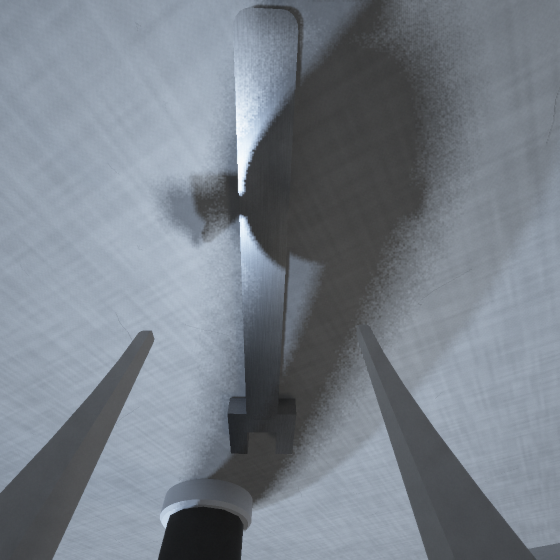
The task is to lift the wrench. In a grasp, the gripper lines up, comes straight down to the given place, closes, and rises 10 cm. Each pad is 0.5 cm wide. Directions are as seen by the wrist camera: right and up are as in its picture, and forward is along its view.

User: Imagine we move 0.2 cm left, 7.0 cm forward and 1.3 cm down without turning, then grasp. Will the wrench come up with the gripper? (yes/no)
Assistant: yes

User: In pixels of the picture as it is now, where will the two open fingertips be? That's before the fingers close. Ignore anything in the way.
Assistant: [199, 334] and [323, 331]

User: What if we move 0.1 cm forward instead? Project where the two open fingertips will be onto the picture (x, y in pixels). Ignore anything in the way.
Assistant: [154, 333] and [355, 328]

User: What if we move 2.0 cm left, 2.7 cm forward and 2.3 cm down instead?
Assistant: [135, 373] and [298, 368]

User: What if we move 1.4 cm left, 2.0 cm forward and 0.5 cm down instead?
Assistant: [142, 336] and [313, 331]
